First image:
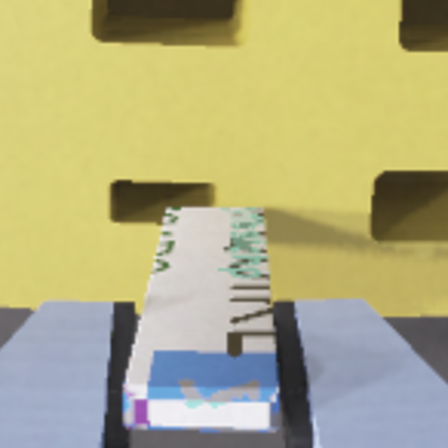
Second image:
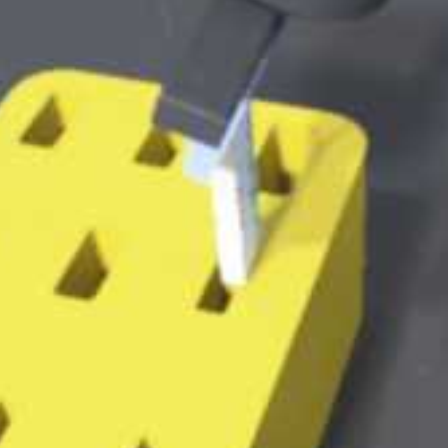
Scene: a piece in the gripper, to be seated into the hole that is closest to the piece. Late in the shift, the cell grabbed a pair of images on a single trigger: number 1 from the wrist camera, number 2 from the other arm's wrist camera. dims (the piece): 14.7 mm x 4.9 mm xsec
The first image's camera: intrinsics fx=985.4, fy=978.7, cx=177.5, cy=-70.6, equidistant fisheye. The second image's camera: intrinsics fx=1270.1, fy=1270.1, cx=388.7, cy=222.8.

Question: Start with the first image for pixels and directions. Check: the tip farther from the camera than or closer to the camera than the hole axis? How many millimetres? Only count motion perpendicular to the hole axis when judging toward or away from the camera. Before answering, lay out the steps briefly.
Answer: The first image: tip at (215, 220), hole at (163, 203)
The second image: tip at (242, 261), hole at (221, 285)
Let g be the gap along the axis, d the offset away from the first image's camera, and s the offset to the right in the first image
s ≈ 7.8 mm
In the first image it looks 2.3 mm out along the axis: 0.3 g + 0.95 d - 0.08 s = 2.3
In the second image it looks 5.0 mm out along the axis: 0.72 g - 0.21 d + 0.67 s = 5.0
Solving: g = 0.5 mm, d = 2.9 mm
So: farther, 2.9 mm

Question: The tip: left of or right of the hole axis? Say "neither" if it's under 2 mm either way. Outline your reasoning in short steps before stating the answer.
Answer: Tip at (215, 220), hole at (163, 203)
Gap along the axis ≈ 0.6 mm
Pushed straight in, it lands at (215, 219)
Its miss has a component of 50.8 px right
Scale that way ≈ 6.52 px/mm
Offset = 50.8 / 6.52 = 7.8 mm
So: right

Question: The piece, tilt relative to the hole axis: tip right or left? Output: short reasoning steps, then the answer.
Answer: Tip at (215, 220)
50 mm back along its center line: (204, 362)
If it were straight, that would be at (232, 364)
The difference has a component of 27.8 px left
At about 9.53 px/mm, that's 27.8 / 9.53 = 2.9 mm
Its rear end leans asin(2.9 / 50) = 3° that way, so its tip points right
So: right
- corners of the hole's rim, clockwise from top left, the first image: (109, 179), (219, 183), (217, 226), (108, 222)
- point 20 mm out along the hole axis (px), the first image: (161, 246)
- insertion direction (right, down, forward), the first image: [0.00, -0.02, 1.00]
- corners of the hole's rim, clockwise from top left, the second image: (218, 257), (248, 263), (224, 315), (193, 309)
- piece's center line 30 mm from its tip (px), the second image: (233, 161)
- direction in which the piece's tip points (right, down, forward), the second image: [-0.02, 0.71, 0.71]
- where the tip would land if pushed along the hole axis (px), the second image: (243, 263)

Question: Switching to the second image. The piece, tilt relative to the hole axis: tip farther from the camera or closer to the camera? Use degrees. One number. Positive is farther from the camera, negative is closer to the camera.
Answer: 3

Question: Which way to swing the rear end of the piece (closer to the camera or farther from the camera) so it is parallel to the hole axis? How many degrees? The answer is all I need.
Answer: farther, 3°

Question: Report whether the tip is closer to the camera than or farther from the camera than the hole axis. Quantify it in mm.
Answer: farther, 6.6 mm

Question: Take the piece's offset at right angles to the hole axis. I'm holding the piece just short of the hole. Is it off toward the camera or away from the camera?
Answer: It's off away from the camera.
